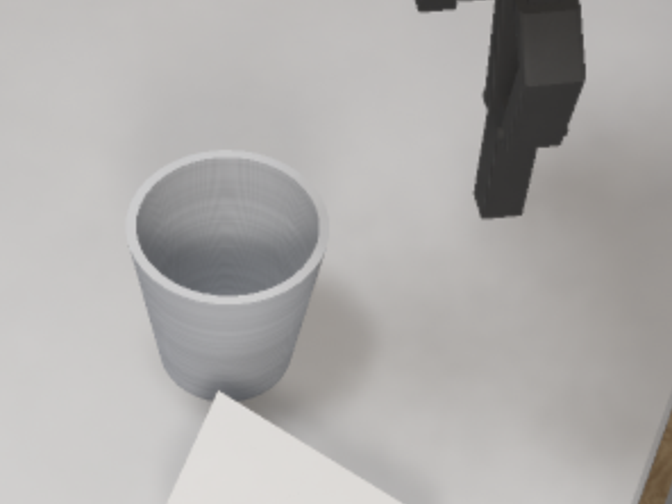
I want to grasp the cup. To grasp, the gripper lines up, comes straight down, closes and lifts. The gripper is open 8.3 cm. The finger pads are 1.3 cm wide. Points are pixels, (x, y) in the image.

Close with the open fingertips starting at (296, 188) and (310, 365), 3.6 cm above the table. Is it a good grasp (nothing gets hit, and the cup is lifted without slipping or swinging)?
No.
